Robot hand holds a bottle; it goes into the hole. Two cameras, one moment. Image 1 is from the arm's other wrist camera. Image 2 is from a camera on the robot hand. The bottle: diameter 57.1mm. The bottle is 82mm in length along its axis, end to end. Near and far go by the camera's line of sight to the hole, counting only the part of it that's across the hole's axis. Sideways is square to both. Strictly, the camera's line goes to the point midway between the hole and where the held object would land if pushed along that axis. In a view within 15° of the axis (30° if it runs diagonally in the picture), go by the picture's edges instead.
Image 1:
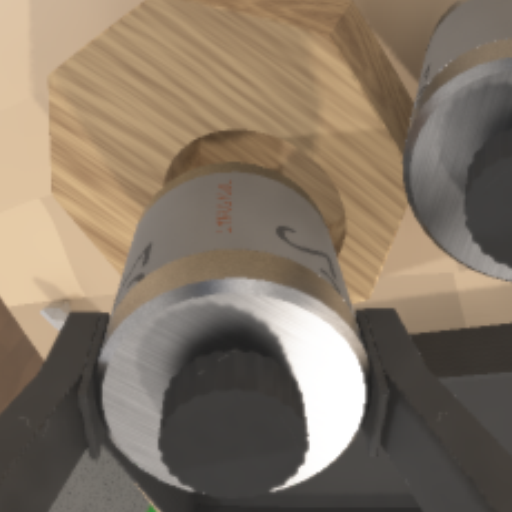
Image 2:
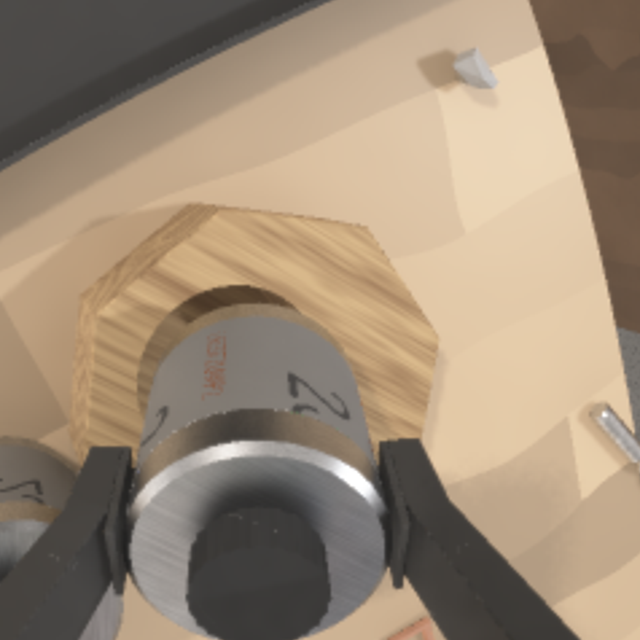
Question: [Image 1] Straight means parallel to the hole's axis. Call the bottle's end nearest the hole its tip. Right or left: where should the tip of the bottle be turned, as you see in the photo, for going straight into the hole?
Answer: right

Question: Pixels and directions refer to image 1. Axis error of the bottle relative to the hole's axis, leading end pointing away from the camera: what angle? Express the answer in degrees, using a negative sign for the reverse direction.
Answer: 19

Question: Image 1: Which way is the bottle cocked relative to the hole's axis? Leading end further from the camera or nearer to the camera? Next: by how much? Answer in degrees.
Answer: Further, 19°

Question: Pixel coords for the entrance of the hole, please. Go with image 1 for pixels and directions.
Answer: (251, 214)

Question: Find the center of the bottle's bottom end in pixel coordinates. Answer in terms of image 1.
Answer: (231, 252)

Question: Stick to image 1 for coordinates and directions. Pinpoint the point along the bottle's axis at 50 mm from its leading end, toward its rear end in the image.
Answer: (232, 350)

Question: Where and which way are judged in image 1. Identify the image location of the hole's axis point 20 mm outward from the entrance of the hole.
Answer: (230, 252)

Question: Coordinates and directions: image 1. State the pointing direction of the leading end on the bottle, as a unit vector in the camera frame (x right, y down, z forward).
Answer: [0.00, -0.57, 0.82]

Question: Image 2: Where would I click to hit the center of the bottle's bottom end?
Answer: (253, 393)

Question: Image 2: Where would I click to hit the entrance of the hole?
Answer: (232, 381)

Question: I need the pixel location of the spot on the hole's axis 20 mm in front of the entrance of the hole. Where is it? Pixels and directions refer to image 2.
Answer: (254, 400)

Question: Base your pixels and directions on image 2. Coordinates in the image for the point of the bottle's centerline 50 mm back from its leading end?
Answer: (256, 501)

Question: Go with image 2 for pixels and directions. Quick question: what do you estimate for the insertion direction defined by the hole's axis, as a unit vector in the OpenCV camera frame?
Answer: [-0.32, -0.23, 0.92]

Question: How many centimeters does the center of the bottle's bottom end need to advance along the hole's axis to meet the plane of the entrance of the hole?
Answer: 1.81 cm

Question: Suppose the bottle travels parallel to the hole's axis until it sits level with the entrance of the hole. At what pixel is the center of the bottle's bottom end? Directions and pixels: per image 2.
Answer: (234, 377)

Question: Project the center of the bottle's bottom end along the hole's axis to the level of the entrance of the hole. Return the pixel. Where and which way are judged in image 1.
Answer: (250, 218)

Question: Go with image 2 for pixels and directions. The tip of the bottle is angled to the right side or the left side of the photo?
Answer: It is angled to the right side.

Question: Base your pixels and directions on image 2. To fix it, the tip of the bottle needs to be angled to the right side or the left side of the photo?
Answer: It needs to be angled to the left side.
